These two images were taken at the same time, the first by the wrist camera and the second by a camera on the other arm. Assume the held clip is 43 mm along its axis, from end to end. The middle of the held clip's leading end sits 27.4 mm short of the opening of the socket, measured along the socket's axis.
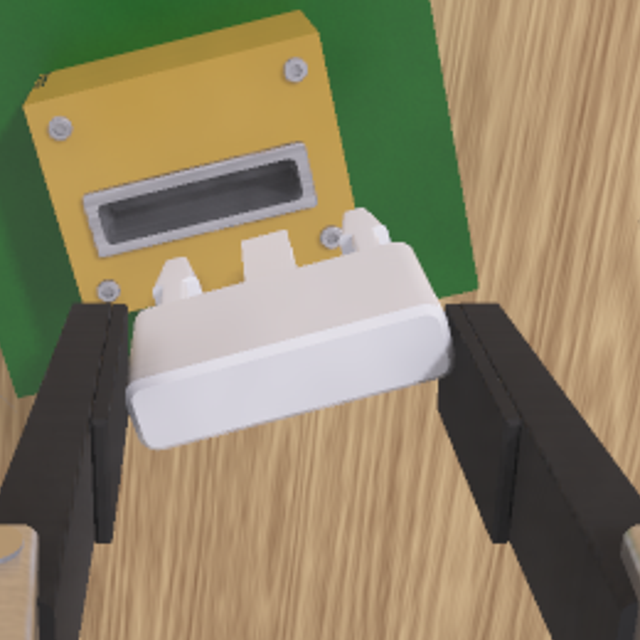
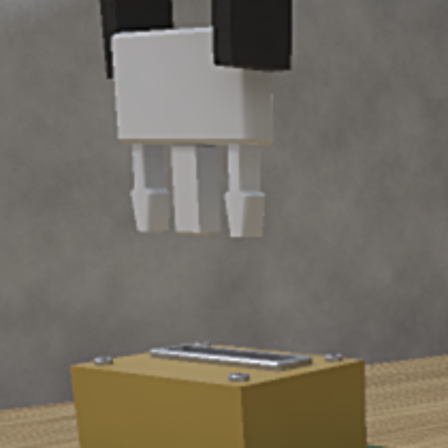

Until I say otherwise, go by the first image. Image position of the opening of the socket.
(200, 202)
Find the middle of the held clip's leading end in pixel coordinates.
(269, 255)
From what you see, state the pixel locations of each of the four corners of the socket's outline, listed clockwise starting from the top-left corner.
(95, 205), (295, 157), (304, 198), (107, 246)
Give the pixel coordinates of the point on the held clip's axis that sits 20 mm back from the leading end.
(277, 306)
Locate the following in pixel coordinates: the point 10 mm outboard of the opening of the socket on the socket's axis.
(202, 219)
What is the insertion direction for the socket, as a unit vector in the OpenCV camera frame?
[-0.03, -0.33, 0.94]
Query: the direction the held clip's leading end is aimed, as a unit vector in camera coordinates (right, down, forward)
[0.00, -0.34, 0.94]
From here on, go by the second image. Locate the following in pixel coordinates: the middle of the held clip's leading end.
(198, 233)
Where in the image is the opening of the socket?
(228, 352)
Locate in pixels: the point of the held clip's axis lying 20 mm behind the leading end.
(194, 143)
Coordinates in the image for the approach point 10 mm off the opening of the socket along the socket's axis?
(226, 310)
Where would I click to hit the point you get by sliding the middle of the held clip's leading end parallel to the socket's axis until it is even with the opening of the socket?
(207, 348)
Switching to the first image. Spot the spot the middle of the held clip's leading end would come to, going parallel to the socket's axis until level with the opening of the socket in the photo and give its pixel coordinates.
(256, 202)
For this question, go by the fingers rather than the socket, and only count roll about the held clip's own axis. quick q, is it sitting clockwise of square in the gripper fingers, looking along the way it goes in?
no
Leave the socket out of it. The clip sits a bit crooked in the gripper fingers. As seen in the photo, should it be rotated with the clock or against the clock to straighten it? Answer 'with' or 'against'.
with
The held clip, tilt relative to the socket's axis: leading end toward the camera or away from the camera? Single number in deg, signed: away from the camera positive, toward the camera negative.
0
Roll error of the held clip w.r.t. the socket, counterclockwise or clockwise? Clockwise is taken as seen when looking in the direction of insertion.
counterclockwise
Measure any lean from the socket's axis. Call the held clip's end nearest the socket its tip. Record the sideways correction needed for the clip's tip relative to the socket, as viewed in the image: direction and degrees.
Left, 2°
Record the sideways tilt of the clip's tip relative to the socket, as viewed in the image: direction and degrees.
Right, 2°
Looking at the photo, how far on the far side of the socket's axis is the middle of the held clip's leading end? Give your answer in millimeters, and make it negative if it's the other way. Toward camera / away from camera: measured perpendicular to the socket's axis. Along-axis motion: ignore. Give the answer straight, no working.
2.0
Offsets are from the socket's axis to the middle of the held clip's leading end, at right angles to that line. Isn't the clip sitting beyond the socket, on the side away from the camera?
Yes
